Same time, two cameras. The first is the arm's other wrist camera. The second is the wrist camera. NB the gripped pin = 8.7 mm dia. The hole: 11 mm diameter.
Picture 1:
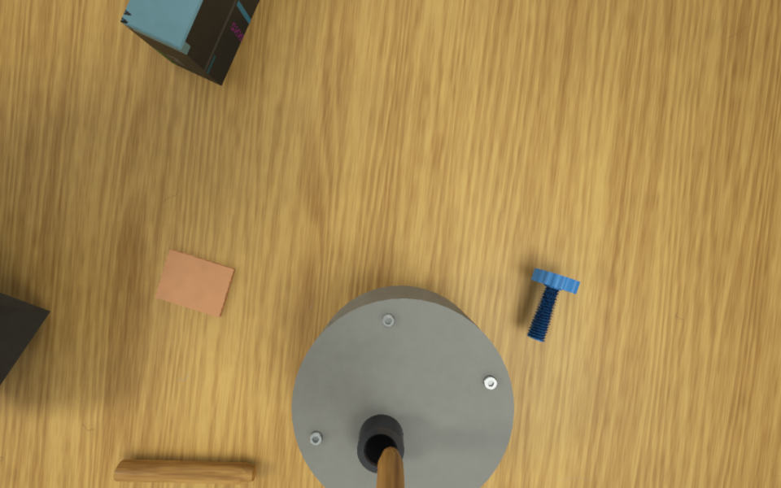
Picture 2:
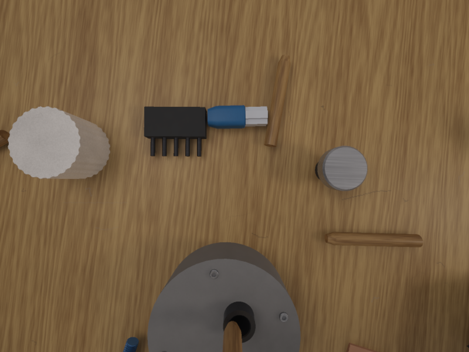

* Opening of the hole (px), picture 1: [380, 450]
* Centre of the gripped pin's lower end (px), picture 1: [390, 455]
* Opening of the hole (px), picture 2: [239, 326]
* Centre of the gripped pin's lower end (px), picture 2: [232, 326]
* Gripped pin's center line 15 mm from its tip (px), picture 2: [232, 348]
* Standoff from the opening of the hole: 1 mm
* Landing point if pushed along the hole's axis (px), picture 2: [232, 325]
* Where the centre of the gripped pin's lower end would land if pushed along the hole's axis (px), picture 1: [390, 452]
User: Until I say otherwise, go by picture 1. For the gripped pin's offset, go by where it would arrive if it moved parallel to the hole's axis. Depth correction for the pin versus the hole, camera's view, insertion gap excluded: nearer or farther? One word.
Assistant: nearer
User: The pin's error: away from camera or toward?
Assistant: Away from the camera.
